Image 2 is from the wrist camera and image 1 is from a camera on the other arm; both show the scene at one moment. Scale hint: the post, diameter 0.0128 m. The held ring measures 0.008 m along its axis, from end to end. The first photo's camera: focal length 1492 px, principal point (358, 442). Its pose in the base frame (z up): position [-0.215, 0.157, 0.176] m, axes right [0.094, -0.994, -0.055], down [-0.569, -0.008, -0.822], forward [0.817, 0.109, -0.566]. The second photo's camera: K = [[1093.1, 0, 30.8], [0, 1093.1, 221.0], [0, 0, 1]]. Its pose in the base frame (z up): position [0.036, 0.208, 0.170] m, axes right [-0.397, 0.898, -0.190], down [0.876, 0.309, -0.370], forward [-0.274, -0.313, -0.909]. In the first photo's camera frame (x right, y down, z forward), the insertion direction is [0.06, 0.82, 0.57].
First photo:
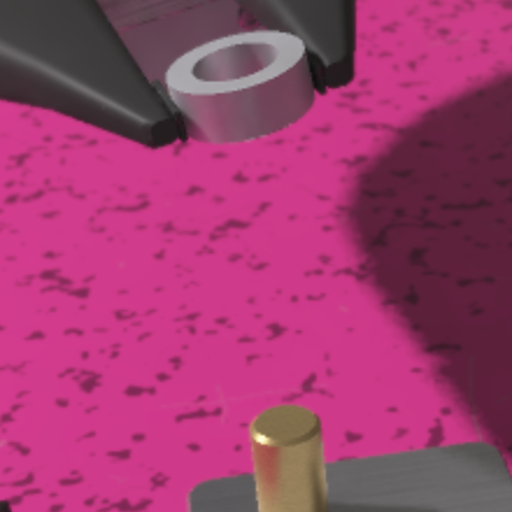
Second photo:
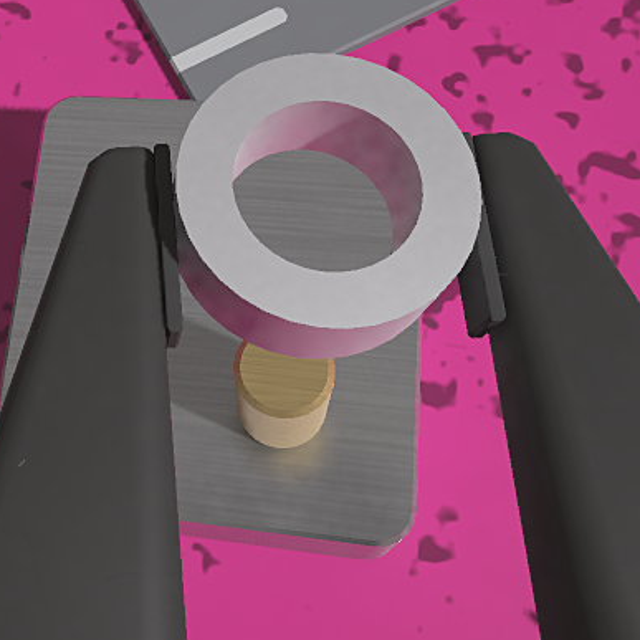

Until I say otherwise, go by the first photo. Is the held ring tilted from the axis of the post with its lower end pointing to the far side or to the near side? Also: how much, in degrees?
Far side, 2 degrees
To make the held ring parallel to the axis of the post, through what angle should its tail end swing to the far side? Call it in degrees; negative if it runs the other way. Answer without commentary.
2
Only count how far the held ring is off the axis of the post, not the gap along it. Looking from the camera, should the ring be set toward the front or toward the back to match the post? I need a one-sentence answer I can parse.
It should be set toward the front.
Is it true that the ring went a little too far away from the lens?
Yes
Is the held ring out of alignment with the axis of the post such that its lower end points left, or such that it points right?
Right
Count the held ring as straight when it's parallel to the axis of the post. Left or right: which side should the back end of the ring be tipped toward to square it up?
Right
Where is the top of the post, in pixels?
(285, 422)
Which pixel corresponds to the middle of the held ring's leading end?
(247, 111)
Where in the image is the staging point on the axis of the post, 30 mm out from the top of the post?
(269, 271)
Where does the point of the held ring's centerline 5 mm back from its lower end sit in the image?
(240, 81)
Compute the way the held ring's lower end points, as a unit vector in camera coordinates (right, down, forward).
[0.19, 0.78, 0.60]
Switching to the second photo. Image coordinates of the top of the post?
(283, 367)
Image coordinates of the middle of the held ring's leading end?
(305, 226)
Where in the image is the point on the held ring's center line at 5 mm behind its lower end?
(318, 201)
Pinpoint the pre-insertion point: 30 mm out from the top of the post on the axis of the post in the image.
(289, 295)
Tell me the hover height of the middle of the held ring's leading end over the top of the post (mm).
56.9 mm
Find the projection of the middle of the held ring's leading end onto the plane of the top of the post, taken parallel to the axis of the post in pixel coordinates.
(288, 390)
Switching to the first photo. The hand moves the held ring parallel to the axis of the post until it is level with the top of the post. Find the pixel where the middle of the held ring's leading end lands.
(278, 413)
